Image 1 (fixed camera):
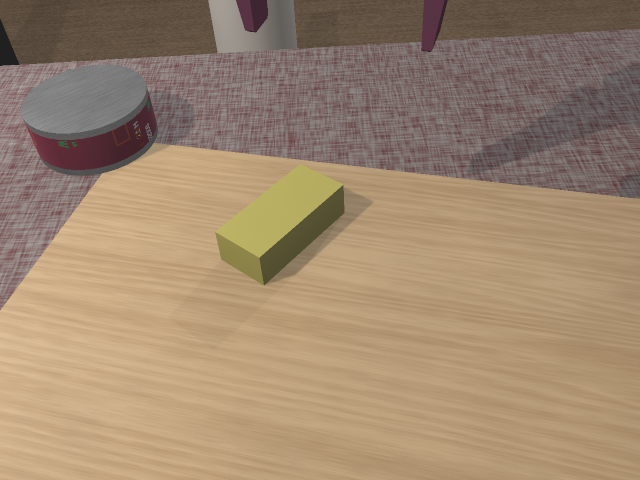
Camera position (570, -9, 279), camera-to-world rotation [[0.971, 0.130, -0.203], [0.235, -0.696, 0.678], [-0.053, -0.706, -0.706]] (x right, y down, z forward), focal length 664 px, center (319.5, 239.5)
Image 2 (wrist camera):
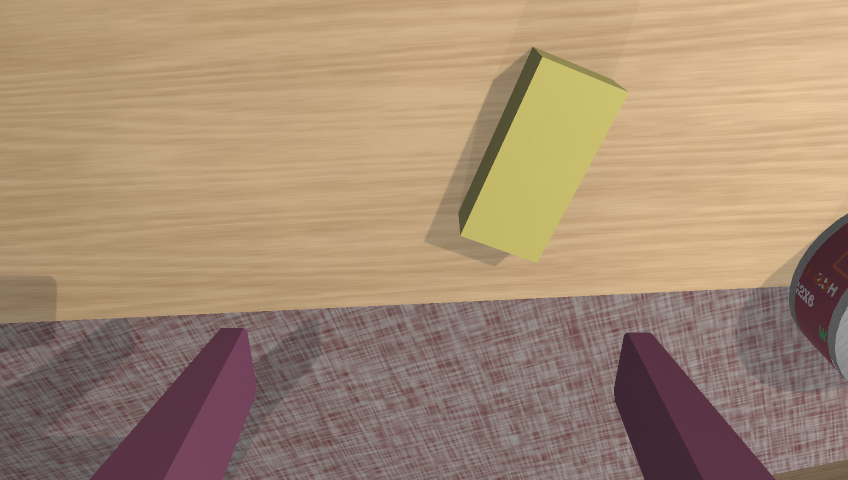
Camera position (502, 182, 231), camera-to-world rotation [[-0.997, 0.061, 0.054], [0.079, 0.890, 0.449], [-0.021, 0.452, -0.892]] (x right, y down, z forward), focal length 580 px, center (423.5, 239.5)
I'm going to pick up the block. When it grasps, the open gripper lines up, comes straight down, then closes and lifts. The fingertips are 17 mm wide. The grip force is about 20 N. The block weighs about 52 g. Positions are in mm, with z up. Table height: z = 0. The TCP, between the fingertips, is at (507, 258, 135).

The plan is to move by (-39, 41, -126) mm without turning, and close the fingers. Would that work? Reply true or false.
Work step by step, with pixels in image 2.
Open fingertips: (444, 244) and (621, 246)
Their height above the table: 9 mm
Way in: clear.
The fingers overlap it by 14 mm from their tips.
They meet a corner or a slope.
That's too steep for friction to hold.
Answer: false

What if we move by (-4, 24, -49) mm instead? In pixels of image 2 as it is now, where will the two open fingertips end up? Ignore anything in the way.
(327, 319) and (581, 321)

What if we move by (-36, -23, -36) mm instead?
(418, 180) and (733, 182)

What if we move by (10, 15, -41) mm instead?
(269, 311) and (537, 313)

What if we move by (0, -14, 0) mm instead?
(236, 300) and (623, 304)
